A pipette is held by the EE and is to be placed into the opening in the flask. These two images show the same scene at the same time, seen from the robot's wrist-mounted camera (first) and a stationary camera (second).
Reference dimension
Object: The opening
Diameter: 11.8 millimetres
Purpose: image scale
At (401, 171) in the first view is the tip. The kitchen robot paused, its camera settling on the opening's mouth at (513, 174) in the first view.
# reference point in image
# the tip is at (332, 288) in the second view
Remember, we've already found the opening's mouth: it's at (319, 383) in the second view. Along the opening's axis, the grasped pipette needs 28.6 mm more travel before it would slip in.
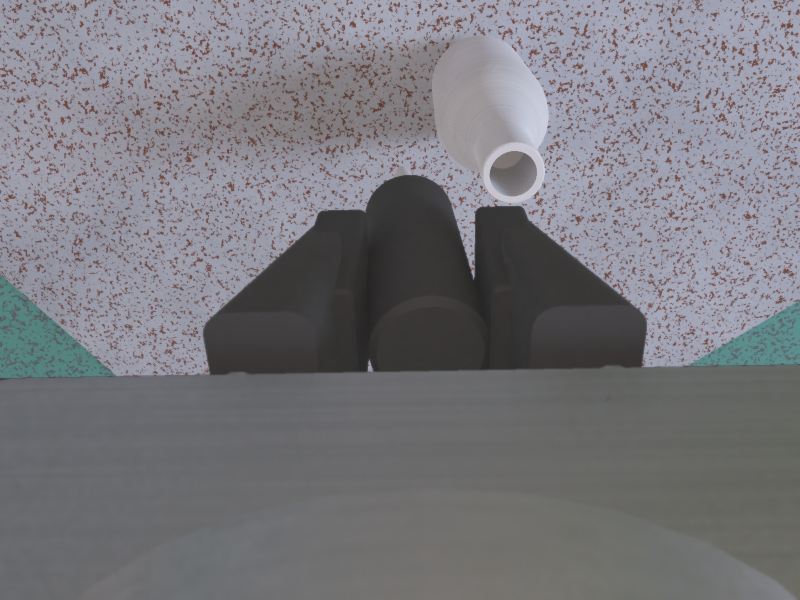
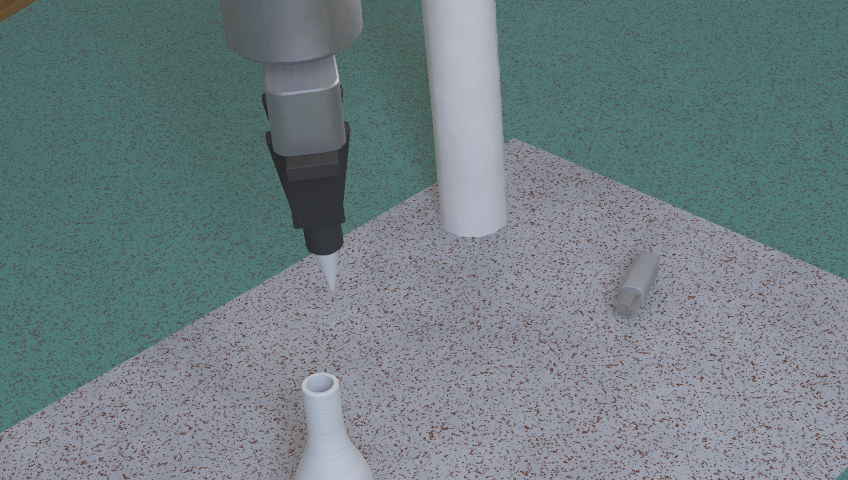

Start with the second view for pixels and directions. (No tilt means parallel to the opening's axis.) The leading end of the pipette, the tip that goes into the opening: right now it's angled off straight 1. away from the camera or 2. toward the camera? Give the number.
1
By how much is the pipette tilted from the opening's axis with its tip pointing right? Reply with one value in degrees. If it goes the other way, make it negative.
2
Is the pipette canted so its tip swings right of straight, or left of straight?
Right
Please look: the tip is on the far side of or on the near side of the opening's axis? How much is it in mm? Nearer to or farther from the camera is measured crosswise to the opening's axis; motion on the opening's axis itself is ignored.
far side, 27.0 mm
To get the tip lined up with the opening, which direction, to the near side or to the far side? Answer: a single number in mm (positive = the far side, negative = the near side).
-27.0
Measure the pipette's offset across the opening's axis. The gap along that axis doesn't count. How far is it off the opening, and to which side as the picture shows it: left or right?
10.5 mm to the right
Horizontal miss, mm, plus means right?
10.5 mm
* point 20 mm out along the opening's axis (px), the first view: (523, 201)
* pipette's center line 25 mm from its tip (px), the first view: (409, 217)
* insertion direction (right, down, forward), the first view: [0.02, -0.45, 0.89]
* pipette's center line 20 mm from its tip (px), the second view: (326, 252)
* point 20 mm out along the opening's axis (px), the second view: (314, 346)
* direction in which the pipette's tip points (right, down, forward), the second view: [0.09, 0.79, 0.61]
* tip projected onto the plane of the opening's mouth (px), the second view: (339, 342)
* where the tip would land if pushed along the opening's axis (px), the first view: (403, 135)
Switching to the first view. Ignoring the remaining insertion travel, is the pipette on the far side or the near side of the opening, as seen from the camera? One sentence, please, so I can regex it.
It is on the near side.
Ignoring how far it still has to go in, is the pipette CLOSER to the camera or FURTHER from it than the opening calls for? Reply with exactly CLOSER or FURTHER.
CLOSER
